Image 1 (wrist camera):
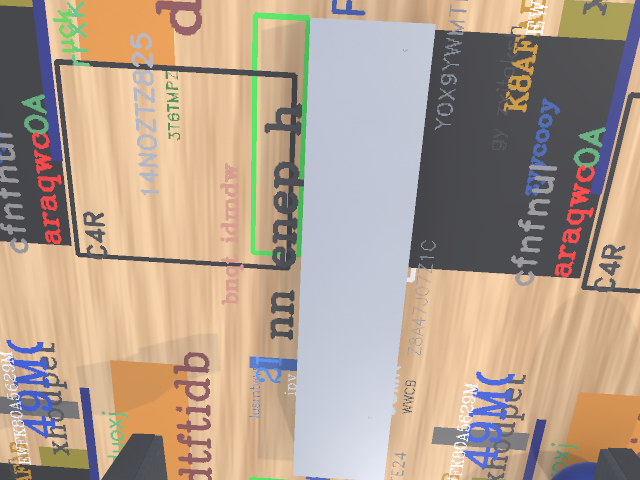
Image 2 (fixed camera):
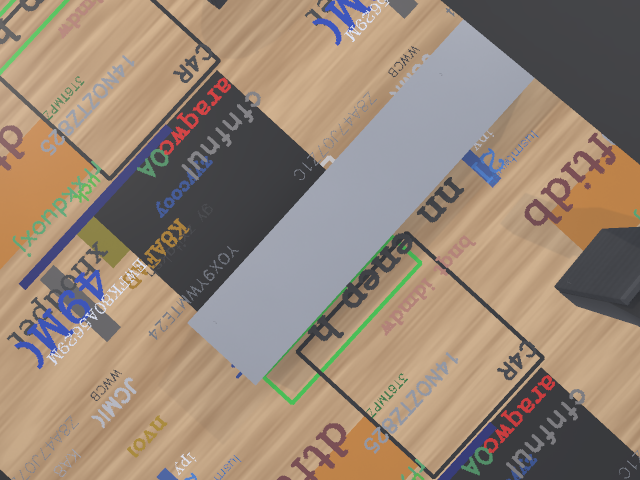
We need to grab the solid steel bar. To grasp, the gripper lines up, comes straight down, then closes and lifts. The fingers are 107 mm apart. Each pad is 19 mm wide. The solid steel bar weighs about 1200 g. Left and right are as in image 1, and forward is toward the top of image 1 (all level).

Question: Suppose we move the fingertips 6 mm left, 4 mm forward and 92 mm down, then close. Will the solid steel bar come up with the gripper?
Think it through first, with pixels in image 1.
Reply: Open fingertips: (217, 289) and (481, 295)
Their height above the table: 20 mm
Way in: clear.
Between the pads: nothing. They close 2 mm short of it.
Answer: No
